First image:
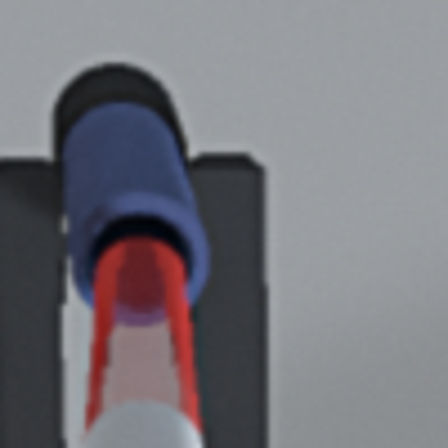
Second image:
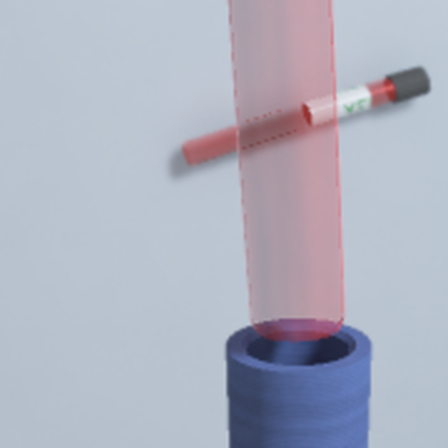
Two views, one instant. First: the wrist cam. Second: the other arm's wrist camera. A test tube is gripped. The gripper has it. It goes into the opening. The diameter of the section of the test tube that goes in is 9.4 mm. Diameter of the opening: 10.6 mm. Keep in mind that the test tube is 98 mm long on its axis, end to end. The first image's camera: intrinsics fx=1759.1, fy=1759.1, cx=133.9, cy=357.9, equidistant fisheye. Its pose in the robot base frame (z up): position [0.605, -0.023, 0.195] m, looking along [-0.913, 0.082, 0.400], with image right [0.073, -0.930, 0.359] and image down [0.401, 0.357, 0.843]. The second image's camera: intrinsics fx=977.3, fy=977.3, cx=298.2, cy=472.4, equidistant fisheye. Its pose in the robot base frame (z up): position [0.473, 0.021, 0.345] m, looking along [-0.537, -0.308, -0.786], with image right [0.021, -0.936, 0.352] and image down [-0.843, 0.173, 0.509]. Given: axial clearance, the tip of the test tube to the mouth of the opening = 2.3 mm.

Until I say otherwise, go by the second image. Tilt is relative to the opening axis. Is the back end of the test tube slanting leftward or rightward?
It slants leftward.

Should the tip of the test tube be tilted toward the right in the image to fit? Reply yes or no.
no

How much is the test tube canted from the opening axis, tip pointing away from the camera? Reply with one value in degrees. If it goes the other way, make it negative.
-1

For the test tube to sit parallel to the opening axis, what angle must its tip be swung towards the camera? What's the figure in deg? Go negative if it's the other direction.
-1

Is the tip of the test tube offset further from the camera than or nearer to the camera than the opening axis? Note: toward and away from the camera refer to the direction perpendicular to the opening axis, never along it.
Nearer

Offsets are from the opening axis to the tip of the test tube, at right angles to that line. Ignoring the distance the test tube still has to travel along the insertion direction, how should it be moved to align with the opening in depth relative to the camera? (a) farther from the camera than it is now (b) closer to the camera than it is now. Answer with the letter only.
a
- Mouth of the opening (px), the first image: [139, 261]
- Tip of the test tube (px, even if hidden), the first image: [140, 279]
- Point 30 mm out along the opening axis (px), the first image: [157, 360]
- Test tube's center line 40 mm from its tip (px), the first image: [141, 417]
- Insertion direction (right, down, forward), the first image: [-0.05, -0.35, 0.94]
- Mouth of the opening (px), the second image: [298, 343]
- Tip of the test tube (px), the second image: [298, 326]
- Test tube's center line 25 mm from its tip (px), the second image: [284, 74]
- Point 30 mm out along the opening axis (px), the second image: [298, 45]
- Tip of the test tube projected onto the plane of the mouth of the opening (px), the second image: [298, 348]
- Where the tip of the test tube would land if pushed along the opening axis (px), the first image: [138, 272]

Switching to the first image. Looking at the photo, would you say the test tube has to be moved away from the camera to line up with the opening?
No
